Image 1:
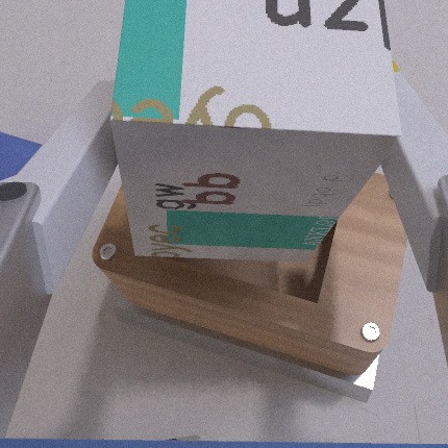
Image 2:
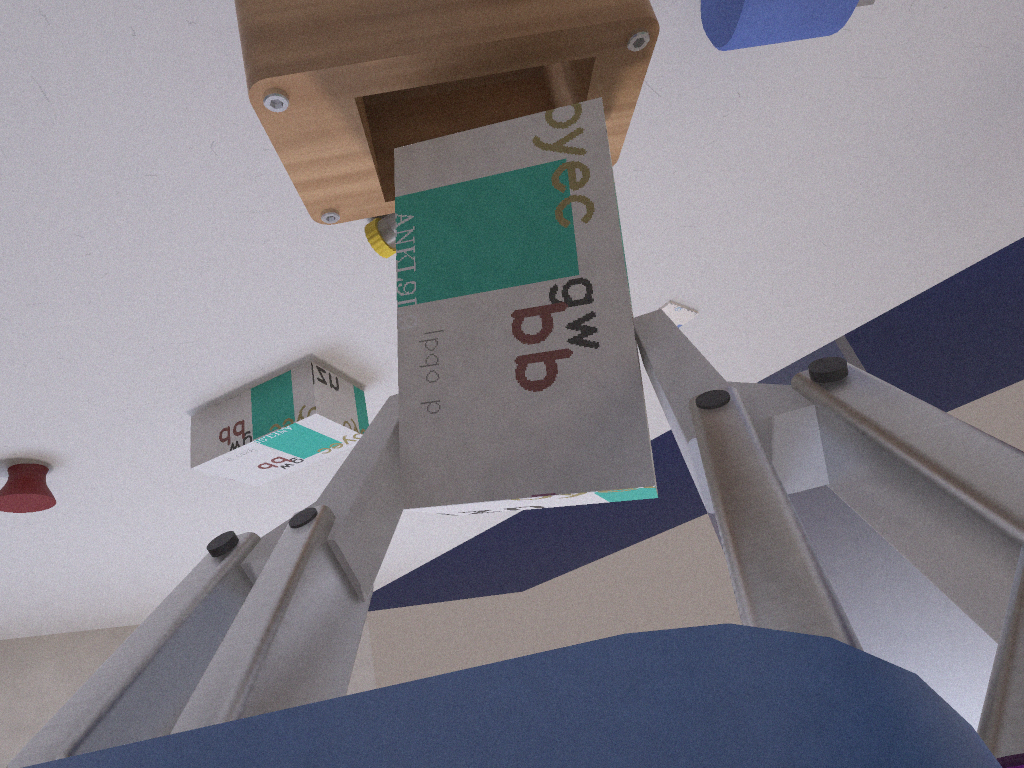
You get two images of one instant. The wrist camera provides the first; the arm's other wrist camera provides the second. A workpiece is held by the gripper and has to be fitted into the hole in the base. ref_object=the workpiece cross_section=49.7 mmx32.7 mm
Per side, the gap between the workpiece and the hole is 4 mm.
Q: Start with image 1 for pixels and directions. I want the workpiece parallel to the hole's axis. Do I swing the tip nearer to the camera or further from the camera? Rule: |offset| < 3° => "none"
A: nearer
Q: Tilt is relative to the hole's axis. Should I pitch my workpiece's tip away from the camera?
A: No.
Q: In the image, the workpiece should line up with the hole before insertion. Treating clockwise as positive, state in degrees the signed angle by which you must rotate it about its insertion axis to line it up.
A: +17°
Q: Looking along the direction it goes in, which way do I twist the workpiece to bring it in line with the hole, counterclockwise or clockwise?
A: Twist it 17° clockwise.
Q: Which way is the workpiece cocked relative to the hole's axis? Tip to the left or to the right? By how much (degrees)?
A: left, 9°
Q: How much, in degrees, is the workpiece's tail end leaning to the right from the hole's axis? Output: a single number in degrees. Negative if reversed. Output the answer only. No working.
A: 9
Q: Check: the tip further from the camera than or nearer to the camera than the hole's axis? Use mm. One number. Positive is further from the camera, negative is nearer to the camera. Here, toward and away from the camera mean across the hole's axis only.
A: -0.5
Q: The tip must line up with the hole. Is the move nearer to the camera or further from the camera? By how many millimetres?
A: further, 0.5 mm
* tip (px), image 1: (222, 205)
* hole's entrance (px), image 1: (245, 215)
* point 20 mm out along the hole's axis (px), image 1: (241, 191)
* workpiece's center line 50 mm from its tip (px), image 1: (238, 133)
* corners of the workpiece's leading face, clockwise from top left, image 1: (144, 152), (300, 160), (304, 262), (135, 255)
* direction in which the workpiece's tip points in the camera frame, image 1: [-0.09, 0.48, 0.87]
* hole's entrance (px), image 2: (479, 137)
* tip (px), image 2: (511, 166)
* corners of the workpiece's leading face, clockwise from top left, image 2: (394, 148), (601, 96), (614, 182), (443, 218)
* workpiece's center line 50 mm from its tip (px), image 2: (526, 350)
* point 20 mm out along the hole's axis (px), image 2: (496, 200)
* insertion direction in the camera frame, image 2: [-0.24, -0.93, 0.27]
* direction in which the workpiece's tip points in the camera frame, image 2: [-0.07, -0.96, 0.27]
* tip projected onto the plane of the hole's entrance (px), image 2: (499, 124)
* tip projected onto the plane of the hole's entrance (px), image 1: (225, 221)
